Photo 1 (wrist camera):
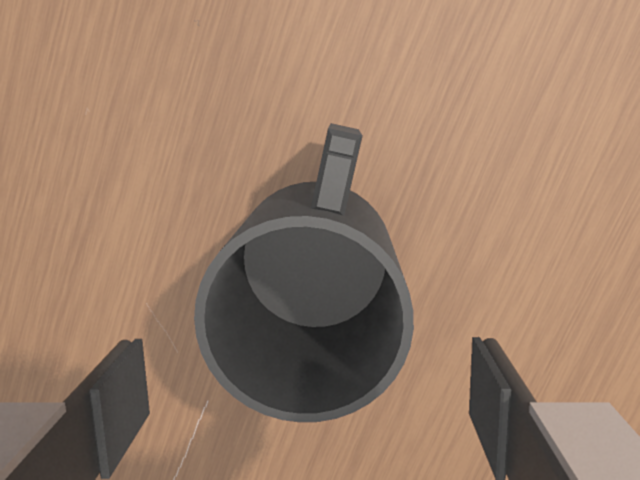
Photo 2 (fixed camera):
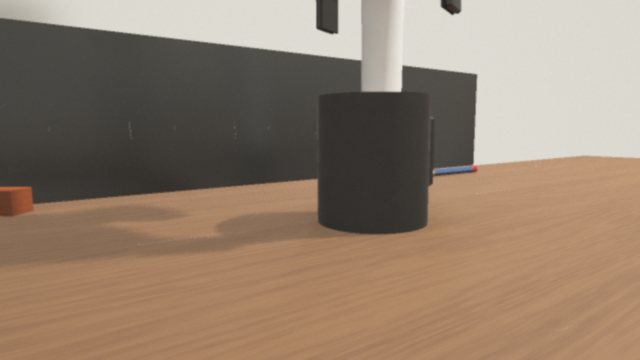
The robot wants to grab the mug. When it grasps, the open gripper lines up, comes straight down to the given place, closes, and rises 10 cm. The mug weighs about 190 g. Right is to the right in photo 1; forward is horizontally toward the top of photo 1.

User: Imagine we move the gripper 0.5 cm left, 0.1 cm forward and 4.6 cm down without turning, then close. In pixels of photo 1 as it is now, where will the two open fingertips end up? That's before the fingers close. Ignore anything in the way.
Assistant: [176, 308] and [423, 306]

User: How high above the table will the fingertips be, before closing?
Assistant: 8.6 cm

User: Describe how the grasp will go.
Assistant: The fingers miss it, and close on air.
